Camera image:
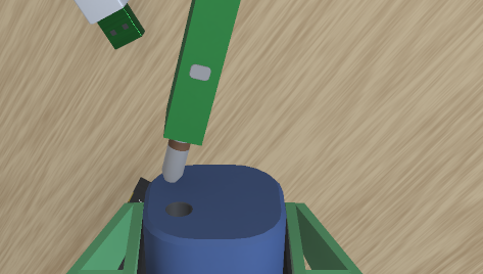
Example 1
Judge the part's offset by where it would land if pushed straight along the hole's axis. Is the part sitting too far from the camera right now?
Yes
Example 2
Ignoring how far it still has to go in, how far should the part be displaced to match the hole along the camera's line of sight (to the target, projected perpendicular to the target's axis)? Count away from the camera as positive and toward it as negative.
-9 mm
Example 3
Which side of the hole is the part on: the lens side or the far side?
the far side
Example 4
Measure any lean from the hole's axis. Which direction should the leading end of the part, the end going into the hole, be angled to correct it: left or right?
right
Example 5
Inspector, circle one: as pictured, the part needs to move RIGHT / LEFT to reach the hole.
Right
